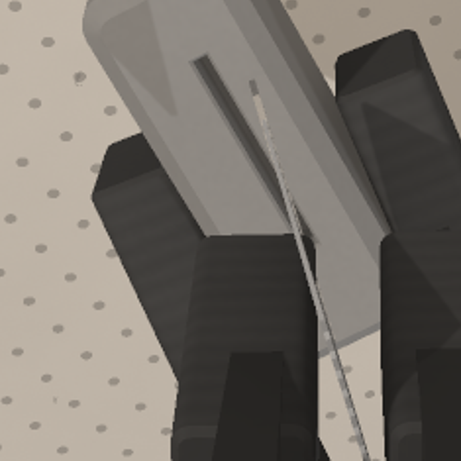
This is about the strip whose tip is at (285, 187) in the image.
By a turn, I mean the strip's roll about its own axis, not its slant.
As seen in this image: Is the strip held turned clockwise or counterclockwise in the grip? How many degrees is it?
15 degrees counterclockwise
